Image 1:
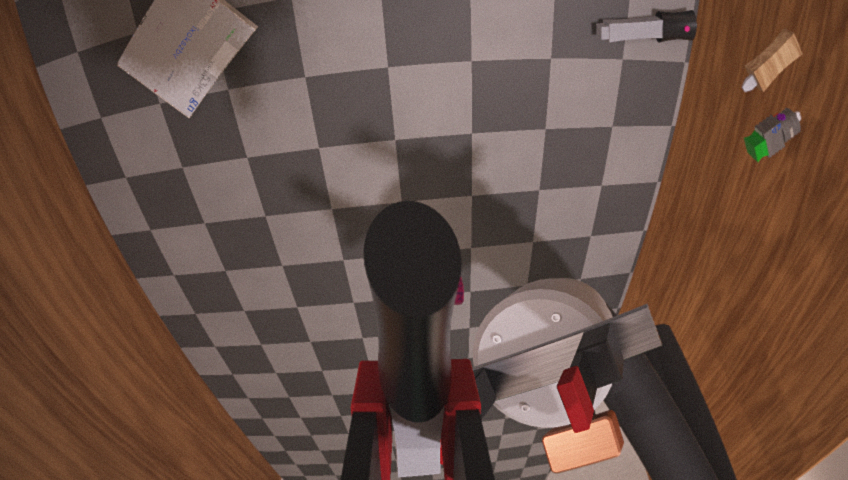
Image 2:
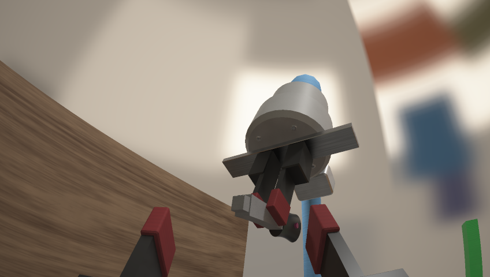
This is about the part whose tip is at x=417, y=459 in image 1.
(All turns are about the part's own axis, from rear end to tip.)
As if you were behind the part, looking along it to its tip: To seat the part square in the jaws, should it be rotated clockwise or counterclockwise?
clockwise
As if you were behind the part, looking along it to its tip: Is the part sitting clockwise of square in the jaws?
no
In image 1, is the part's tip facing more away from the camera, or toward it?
away
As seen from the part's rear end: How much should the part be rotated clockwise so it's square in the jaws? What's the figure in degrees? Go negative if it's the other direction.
4
